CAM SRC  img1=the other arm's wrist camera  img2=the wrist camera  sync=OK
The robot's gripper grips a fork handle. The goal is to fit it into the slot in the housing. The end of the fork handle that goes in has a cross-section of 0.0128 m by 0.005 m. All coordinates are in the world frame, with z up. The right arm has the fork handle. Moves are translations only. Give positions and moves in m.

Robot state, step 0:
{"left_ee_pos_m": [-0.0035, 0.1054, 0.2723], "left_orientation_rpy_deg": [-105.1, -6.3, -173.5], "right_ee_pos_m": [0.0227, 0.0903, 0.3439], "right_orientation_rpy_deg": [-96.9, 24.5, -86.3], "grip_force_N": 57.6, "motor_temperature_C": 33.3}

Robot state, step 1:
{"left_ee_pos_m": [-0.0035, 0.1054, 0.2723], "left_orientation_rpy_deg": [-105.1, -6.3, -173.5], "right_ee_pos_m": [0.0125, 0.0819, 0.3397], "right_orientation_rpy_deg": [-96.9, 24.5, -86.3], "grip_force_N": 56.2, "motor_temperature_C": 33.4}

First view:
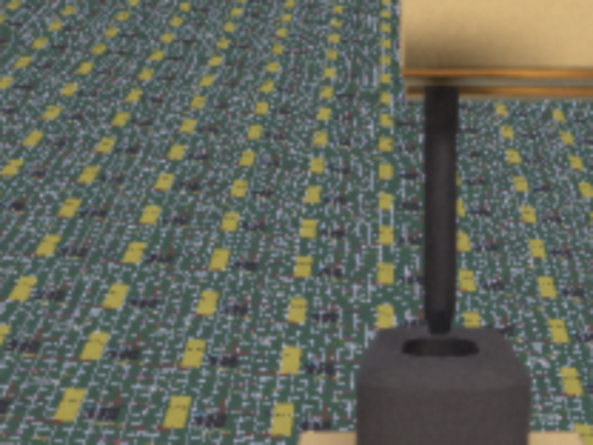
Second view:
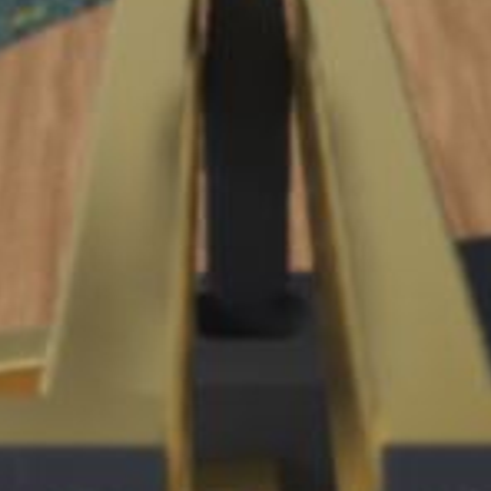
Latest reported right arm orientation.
[-96.9, 24.5, -86.3]
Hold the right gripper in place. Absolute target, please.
[0.0125, 0.0819, 0.3397]
